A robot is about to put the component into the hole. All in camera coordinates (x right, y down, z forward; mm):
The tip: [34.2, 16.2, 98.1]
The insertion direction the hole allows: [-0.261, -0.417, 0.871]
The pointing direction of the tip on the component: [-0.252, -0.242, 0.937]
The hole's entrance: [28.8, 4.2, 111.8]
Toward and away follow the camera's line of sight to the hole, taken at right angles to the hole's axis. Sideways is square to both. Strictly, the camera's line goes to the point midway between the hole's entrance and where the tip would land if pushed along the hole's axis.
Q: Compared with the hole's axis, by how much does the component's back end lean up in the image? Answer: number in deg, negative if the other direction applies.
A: +7

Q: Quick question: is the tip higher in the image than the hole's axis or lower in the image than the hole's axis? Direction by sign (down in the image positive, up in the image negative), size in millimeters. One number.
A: +3.0

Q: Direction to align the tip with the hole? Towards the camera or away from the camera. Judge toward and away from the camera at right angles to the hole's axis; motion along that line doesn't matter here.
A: towards

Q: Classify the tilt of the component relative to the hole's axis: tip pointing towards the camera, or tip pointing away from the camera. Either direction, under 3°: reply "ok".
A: away
